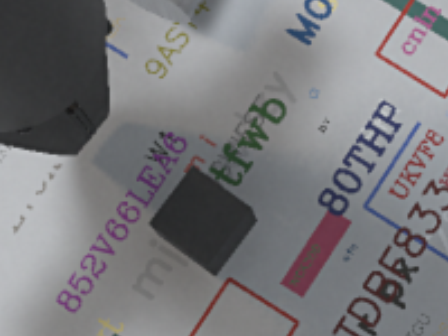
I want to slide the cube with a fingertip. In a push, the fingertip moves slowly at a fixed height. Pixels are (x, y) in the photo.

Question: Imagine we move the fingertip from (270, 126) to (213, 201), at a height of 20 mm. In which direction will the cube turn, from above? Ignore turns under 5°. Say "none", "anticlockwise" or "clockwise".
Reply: none
